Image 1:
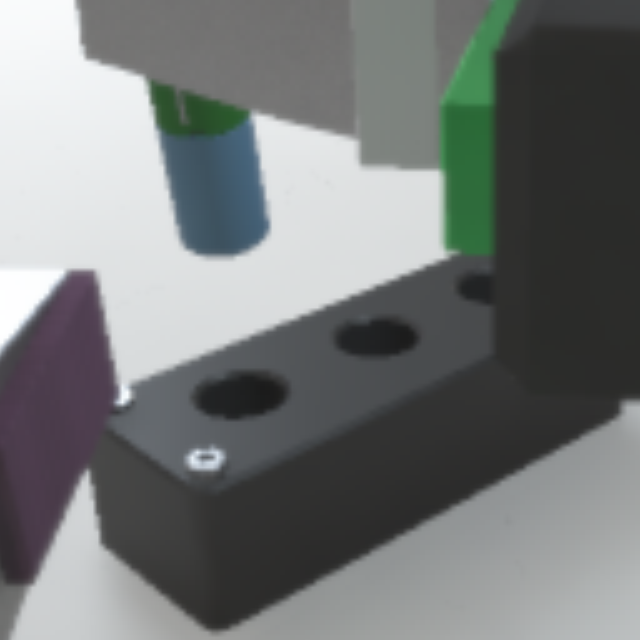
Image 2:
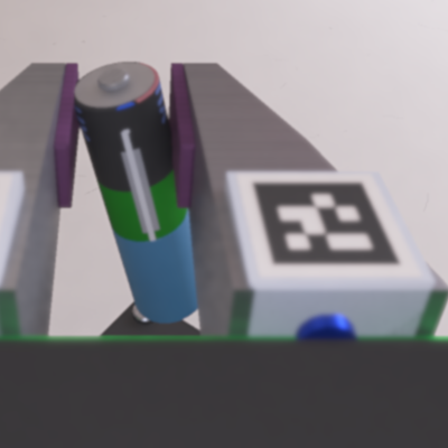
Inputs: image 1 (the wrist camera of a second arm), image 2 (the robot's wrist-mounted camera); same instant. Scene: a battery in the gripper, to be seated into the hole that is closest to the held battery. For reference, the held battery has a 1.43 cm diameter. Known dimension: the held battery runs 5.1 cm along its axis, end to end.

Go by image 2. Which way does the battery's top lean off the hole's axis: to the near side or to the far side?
near side
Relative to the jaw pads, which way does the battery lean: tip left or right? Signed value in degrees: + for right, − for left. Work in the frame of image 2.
12
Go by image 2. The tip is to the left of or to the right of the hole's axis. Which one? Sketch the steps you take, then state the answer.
Tip at x=169, y=294, hole at x=175, y=386
Gap along the axis ≈ 31.3 mm
Pushed straight in, it lands at x=164, y=390
Its miss has a component of 11.1 px left
Scale that way ≈ 4.47 px/mm
Offset = 11.1 / 4.47 = 2.5 mm
Final answer: left
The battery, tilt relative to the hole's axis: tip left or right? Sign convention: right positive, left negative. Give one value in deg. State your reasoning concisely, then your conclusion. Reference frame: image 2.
Tip at x=169, y=294
50 mm back along its center line: x=114, y=83
If it were straight, that would be at x=181, y=76
The difference has a component of 66.3 px left
At about 6.35 px/mm, that's 66.3 / 6.35 = 10.4 mm
Its top leans asin(10.4 / 50) = 12° that way, so its tip points right
Final answer: 12
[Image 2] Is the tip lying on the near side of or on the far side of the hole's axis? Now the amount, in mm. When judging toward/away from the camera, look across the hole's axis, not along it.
1.3 mm to the near side
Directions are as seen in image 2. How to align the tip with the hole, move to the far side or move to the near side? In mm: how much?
1.3 mm to the far side
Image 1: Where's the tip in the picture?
x=225, y=232
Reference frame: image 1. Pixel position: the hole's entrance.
x=241, y=393
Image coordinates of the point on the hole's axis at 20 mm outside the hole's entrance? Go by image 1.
x=230, y=288
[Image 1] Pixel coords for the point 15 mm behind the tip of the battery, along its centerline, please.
x=210, y=152
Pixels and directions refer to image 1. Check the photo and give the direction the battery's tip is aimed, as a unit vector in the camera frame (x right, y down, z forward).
[0.00, 0.75, 0.66]
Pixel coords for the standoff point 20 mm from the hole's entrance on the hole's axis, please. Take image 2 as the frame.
x=179, y=327
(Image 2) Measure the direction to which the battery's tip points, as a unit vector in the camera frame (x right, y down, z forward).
[0.21, 0.82, 0.54]
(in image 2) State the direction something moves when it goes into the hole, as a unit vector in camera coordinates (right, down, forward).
[0.00, 0.84, 0.54]
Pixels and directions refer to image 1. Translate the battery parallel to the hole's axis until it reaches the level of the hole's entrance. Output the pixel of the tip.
x=242, y=401
